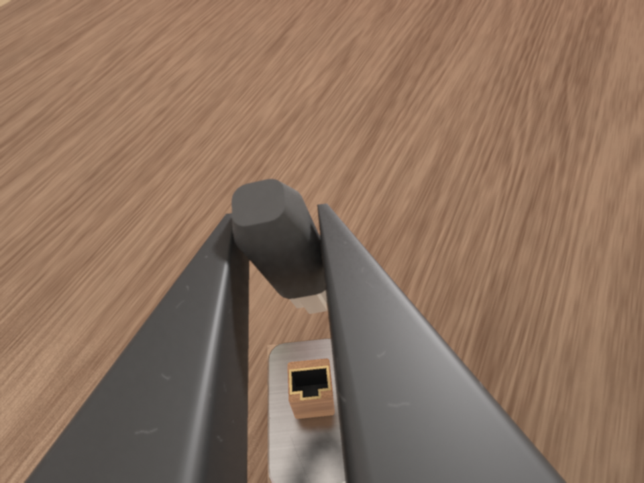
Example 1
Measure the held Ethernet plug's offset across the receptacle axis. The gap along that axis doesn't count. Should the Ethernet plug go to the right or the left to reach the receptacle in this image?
The left
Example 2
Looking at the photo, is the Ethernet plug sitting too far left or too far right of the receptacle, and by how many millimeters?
Too far right, 6.5 mm
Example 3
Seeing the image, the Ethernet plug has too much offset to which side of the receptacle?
The right
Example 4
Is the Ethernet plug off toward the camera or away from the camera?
away from the camera
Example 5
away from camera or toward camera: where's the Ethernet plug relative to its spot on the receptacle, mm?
away from camera, 9.9 mm
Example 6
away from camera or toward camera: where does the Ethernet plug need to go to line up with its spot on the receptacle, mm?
toward camera, 9.9 mm
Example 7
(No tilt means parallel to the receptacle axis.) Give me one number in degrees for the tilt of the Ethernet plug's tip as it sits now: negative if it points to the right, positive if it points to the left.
-10.3°
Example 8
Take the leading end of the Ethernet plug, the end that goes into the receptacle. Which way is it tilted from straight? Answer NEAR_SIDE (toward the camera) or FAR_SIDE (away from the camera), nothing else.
FAR_SIDE
